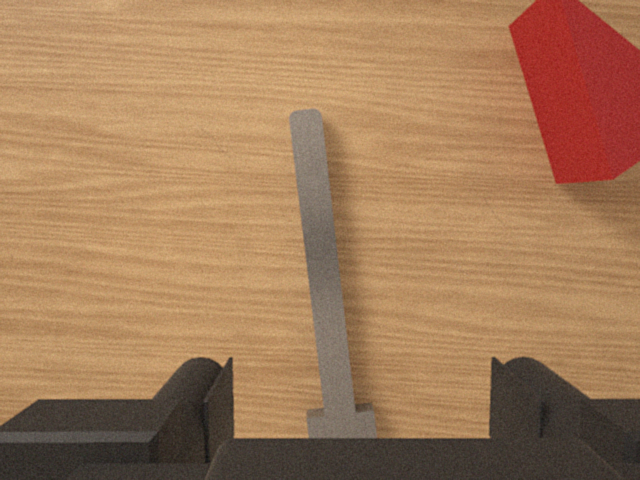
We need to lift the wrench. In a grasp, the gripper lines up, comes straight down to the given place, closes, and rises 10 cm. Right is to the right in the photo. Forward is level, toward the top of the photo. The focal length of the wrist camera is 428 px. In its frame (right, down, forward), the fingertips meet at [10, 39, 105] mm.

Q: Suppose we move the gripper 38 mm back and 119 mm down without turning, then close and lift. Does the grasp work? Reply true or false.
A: true

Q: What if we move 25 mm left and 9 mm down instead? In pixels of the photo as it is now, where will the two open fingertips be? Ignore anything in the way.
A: [148, 381] and [384, 380]

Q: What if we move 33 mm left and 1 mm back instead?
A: [100, 402] and [355, 401]

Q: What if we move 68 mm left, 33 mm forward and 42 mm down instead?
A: [56, 245] and [242, 245]

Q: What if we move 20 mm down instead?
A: [247, 365] and [462, 365]

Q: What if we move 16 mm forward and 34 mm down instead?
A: [254, 302] and [449, 301]

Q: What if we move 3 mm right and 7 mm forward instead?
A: [245, 369] and [503, 369]

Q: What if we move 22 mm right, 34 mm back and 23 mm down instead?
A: [322, 468] and [527, 467]

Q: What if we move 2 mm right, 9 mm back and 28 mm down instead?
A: [257, 384] and [458, 384]
